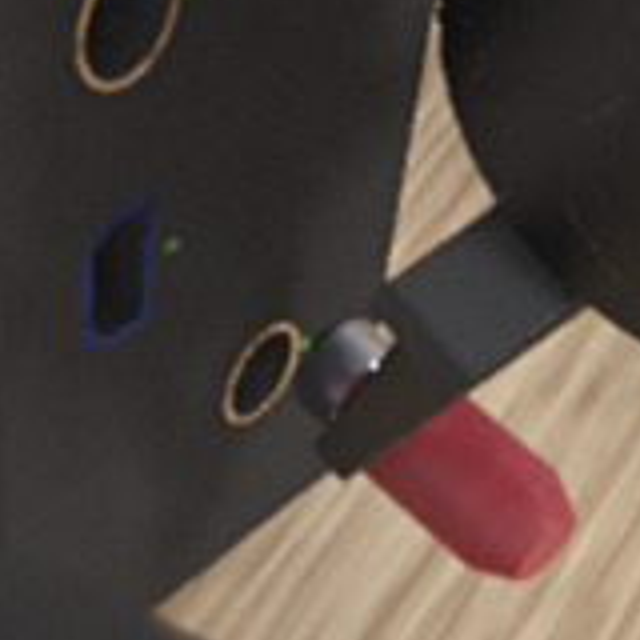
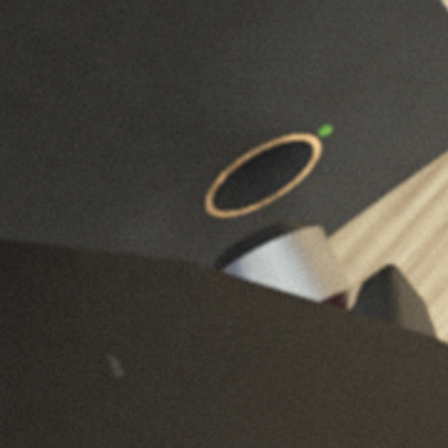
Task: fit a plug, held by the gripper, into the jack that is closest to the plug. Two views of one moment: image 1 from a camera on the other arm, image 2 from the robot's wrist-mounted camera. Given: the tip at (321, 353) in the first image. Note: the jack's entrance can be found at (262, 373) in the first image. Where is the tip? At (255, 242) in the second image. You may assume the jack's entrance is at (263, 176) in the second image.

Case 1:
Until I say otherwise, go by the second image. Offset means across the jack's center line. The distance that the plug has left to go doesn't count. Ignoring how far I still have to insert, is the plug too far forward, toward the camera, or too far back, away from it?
It's too far forward.
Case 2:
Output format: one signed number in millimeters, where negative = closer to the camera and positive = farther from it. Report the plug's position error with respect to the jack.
-12
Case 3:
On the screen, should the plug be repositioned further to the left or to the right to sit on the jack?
It should be repositioned further to the right.
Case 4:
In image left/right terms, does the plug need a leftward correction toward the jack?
No
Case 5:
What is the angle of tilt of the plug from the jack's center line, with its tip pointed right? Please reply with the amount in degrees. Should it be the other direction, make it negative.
+4
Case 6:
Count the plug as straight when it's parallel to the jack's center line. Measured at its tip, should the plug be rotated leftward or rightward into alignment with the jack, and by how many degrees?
Leftward, 4°
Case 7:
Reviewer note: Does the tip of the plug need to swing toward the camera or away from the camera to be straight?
The tip needs to swing 9° away from the camera.
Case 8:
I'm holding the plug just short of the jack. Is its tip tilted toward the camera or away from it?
Toward the camera.
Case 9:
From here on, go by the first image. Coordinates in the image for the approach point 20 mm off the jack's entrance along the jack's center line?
(352, 429)
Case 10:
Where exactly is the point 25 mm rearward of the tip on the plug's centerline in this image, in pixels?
(428, 447)
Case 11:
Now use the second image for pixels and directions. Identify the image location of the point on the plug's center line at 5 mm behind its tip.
(272, 275)
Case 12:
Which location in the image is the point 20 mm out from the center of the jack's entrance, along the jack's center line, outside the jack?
(331, 287)
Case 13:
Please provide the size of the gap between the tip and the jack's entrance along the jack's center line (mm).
12 mm
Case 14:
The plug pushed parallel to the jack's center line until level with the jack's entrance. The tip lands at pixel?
(211, 167)
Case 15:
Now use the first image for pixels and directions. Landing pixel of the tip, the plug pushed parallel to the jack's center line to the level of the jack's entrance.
(263, 318)
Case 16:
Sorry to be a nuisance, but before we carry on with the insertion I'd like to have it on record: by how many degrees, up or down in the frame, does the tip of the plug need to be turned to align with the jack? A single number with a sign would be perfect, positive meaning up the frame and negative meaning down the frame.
-9°
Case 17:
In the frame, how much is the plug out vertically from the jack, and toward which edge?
8 mm, toward the top edge
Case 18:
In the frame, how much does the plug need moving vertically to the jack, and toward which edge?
8 mm, toward the bottom edge
